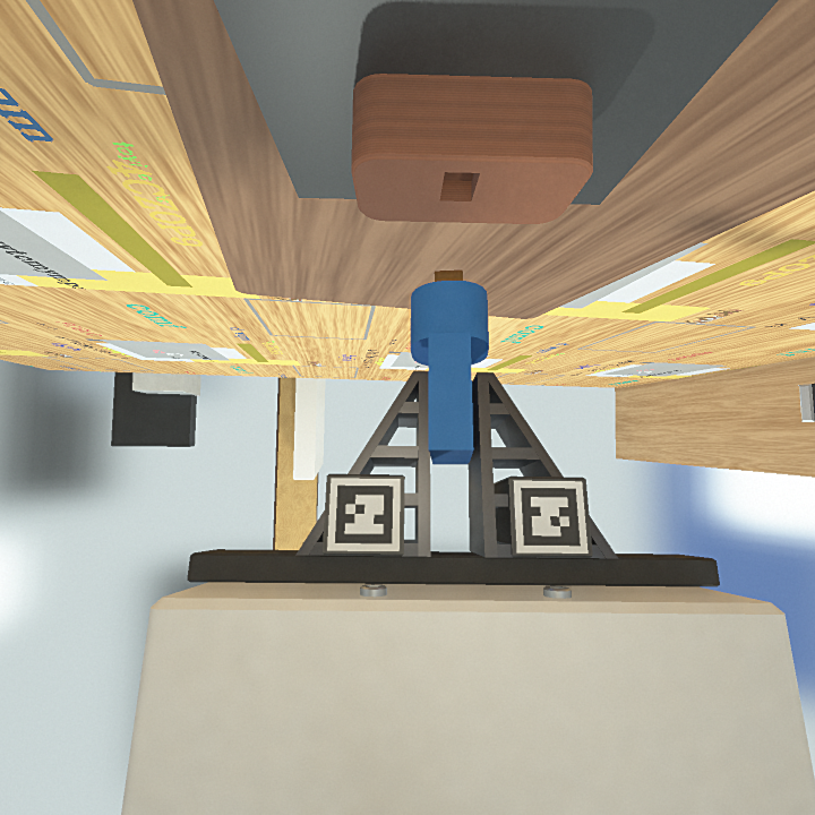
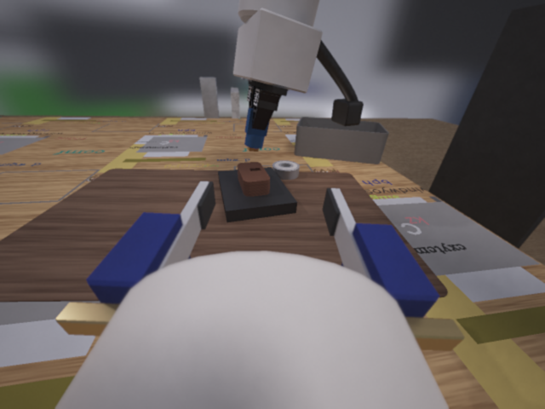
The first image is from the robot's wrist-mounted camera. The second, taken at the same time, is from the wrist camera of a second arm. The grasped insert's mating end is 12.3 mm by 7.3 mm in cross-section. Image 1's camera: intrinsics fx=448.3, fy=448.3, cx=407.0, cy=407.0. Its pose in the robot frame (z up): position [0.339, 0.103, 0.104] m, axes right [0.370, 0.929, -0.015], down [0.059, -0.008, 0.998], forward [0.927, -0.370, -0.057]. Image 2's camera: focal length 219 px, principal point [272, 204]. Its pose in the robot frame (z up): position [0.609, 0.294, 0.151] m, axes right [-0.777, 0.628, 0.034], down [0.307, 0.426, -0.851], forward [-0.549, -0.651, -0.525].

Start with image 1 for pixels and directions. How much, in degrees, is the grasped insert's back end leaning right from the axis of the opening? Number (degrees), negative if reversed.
1
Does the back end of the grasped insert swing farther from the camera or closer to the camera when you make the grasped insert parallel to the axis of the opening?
Farther
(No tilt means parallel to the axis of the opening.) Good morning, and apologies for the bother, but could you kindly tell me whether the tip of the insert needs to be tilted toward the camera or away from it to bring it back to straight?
Toward
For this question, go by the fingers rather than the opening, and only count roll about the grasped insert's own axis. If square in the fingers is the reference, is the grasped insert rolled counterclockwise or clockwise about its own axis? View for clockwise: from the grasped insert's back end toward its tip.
Counterclockwise
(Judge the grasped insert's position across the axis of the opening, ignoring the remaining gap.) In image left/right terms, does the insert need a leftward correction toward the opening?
No
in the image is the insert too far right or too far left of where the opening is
too far left
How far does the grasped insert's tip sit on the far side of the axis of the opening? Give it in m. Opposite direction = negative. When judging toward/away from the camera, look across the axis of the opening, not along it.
0.0025
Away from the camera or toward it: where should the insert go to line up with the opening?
Toward it
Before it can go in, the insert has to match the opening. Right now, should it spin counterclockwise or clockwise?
clockwise
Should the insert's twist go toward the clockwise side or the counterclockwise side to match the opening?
clockwise
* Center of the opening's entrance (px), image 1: [458, 187]
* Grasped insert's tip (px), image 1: [448, 282]
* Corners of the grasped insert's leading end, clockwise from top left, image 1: [435, 271], [461, 269], [460, 292], [436, 293]
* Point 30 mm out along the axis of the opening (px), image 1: [457, 297]
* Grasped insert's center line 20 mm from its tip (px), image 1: [449, 351]
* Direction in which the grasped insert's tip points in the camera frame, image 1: [0.01, -0.97, 0.25]
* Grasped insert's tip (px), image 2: [252, 150]
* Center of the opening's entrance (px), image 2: [255, 169]
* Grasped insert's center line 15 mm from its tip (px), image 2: [254, 138]
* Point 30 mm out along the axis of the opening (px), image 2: [255, 146]
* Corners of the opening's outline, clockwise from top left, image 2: [249, 168], [259, 167], [261, 170], [250, 171]
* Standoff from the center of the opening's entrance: 0.0249 m
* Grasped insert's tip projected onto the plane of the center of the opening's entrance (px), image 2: [252, 168]
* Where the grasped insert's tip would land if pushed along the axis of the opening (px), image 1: [449, 193]
